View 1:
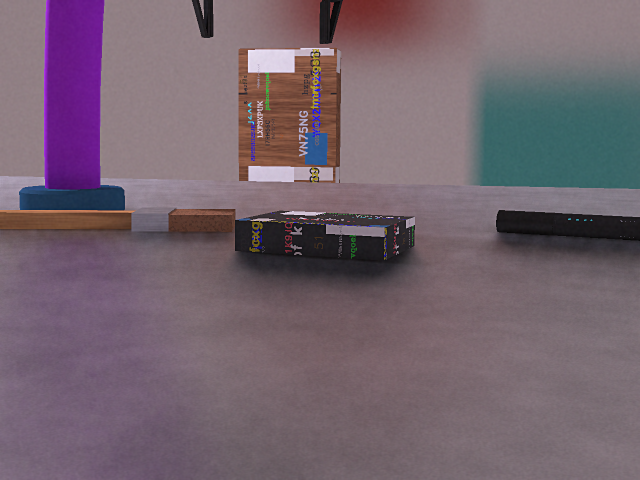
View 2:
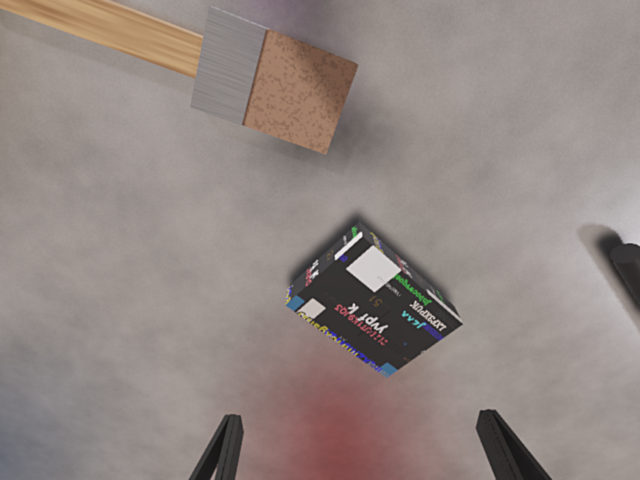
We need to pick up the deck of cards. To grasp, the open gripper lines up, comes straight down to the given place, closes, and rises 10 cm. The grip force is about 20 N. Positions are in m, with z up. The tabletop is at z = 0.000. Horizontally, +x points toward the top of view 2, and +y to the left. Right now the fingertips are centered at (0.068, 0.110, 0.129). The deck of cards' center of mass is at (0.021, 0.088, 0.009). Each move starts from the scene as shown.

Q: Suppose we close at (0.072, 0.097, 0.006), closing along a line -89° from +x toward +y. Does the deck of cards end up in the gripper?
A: No

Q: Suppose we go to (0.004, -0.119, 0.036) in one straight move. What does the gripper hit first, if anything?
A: Nothing

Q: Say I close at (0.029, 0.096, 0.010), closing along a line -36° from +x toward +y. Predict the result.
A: It's held firmly, and lifts cleanly.

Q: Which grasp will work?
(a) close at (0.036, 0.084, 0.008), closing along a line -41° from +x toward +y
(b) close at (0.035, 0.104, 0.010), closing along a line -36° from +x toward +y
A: (b)

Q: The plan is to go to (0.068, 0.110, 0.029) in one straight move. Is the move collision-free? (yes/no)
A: yes

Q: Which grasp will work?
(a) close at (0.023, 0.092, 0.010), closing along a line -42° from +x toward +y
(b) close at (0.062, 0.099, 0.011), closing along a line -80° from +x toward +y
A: (a)

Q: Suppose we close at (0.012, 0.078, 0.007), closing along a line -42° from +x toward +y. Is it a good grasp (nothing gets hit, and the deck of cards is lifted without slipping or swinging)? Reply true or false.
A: true

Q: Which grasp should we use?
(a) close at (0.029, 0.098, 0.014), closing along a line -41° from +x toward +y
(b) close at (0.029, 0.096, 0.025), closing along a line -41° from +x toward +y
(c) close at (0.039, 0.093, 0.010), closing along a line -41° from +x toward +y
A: (a)

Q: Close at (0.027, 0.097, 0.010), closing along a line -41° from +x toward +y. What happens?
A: It's held firmly, and lifts cleanly.
